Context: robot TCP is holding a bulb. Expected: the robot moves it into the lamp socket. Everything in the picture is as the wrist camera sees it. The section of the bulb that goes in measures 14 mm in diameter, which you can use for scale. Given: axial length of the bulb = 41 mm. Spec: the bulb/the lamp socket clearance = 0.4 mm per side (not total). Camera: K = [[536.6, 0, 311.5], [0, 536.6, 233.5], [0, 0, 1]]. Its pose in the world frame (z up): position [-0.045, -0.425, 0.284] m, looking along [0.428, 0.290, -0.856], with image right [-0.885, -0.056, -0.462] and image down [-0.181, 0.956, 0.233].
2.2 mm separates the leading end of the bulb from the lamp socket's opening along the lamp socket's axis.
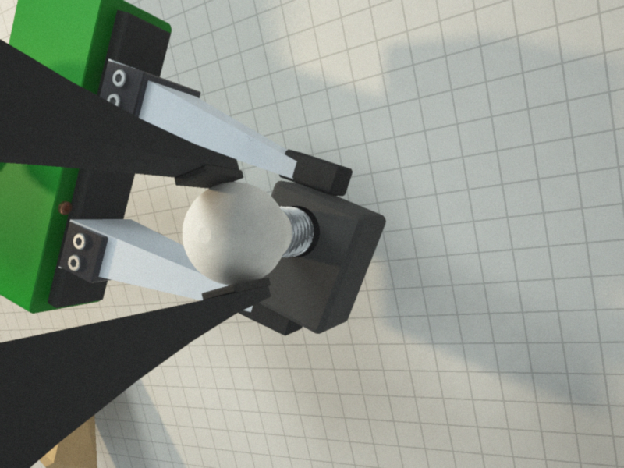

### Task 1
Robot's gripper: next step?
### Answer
It's lined up and straight, so slide it straight in.
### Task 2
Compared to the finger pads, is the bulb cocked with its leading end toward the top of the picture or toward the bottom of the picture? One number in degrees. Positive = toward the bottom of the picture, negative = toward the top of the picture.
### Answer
0
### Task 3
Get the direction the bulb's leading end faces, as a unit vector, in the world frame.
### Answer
[0.02, 0.22, -0.98]
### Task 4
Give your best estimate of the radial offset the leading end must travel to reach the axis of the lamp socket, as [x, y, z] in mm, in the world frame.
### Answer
[0.0, 0.0, 0.0]
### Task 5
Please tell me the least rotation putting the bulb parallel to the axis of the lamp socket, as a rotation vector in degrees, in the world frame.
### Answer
[0, 0, 0]
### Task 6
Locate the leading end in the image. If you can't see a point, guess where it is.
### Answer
[292, 231]
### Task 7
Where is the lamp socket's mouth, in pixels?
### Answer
[296, 231]
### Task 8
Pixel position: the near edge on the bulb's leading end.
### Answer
[314, 230]
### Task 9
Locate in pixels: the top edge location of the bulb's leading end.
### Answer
[291, 207]
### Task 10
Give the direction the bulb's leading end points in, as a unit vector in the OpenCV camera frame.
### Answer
[0.42, -0.02, 0.91]
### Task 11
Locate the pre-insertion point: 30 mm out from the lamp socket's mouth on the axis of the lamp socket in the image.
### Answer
[238, 233]
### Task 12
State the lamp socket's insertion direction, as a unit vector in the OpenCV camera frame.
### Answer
[0.42, -0.02, 0.91]
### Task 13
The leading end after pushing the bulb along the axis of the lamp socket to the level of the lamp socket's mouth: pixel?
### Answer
[296, 231]
